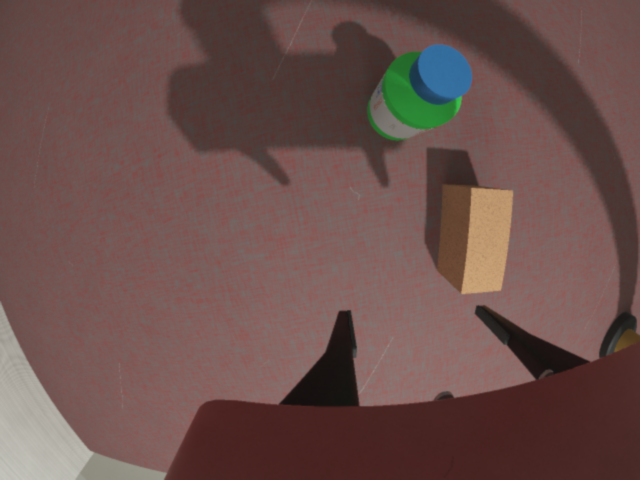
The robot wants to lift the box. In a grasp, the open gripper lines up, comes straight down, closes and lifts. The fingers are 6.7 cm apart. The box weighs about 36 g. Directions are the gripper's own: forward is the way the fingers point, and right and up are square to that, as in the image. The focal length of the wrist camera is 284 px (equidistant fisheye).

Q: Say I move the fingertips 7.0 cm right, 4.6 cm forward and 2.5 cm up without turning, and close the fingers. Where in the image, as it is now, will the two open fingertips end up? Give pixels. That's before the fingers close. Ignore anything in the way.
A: (452, 243) and (529, 243)

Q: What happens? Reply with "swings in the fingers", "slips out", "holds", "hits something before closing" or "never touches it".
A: never touches it

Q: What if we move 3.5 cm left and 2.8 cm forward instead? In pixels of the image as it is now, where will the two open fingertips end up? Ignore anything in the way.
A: (285, 289) and (401, 290)

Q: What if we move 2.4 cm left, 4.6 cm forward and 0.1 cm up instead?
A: (307, 278) and (411, 278)

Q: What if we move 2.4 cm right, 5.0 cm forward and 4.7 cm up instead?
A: (386, 205) and (480, 209)

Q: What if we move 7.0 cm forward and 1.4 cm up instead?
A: (343, 247) and (434, 248)
